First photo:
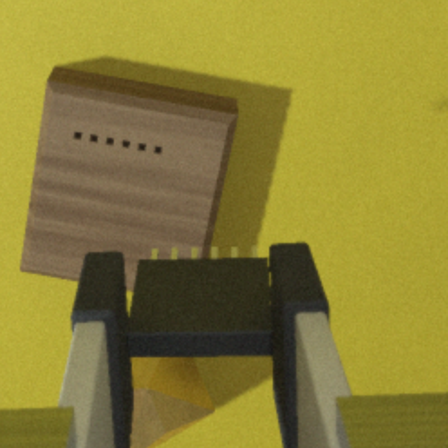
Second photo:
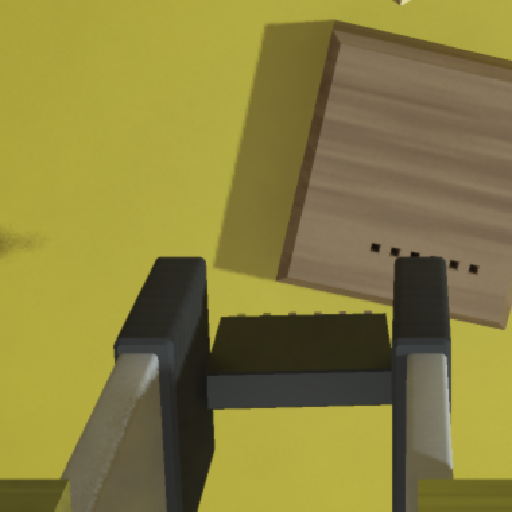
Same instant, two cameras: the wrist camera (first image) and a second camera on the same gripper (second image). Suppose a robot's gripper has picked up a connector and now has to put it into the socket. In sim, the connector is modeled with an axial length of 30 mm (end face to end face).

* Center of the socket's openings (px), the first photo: (118, 143)
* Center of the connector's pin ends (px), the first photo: (204, 249)
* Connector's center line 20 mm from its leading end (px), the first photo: (201, 309)
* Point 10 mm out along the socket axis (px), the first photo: (114, 158)
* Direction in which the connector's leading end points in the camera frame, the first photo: [0.10, -0.42, 0.90]
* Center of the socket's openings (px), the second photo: (424, 258)
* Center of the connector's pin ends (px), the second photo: (305, 315)
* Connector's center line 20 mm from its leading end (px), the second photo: (301, 361)
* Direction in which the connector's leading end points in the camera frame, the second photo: [-0.06, -0.14, 0.99]
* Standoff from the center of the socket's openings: 43 mm
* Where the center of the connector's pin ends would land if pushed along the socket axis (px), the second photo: (317, 226)
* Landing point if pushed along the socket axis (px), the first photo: (205, 165)

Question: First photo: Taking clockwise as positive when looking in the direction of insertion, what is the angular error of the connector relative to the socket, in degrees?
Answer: -13.5°

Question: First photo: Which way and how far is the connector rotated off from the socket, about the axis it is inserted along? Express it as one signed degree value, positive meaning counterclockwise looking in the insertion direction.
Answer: +13.5°

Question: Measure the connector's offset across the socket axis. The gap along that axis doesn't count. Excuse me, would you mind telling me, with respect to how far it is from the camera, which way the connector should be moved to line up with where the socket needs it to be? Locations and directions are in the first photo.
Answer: Nearer the camera

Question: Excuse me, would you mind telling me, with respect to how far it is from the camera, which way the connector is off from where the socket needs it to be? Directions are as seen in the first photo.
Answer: Too far from the camera

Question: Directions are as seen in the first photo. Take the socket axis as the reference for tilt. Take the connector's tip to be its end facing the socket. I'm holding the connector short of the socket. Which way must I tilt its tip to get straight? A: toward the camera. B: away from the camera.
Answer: B

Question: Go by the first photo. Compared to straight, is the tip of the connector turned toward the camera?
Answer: Yes
